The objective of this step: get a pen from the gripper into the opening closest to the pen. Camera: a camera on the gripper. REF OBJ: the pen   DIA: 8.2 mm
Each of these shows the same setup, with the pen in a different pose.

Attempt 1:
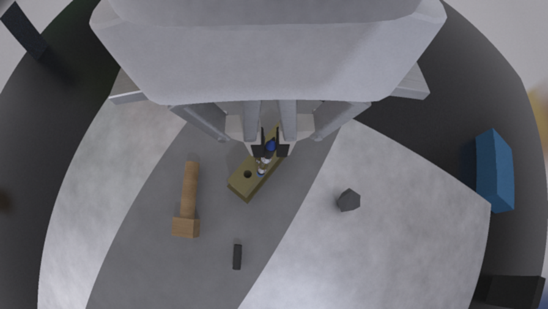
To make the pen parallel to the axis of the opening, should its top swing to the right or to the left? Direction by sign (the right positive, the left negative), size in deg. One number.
-5
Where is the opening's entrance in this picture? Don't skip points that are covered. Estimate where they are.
(247, 173)

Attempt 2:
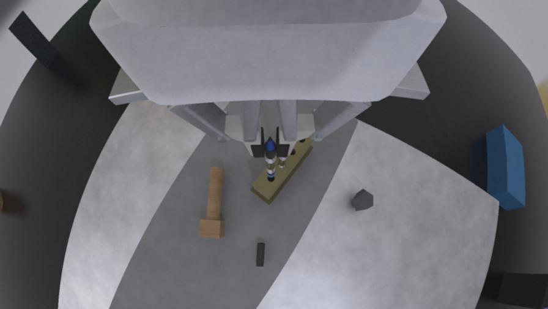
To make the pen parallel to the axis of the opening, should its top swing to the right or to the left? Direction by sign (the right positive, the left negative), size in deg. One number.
0
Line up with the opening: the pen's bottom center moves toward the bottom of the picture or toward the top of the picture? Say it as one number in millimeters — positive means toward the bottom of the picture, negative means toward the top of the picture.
0.0
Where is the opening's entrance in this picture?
(271, 178)

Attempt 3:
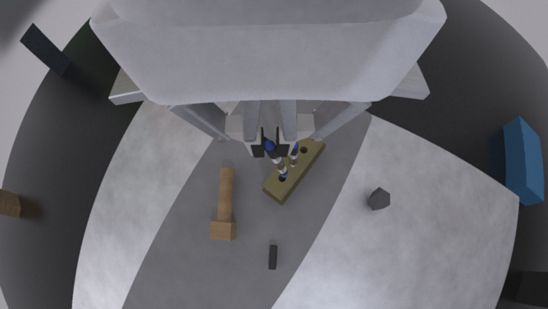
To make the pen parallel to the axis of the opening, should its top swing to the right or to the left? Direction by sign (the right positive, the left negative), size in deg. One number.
5
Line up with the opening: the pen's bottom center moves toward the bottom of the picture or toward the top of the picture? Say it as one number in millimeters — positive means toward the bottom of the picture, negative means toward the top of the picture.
1.4
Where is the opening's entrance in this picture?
(282, 177)
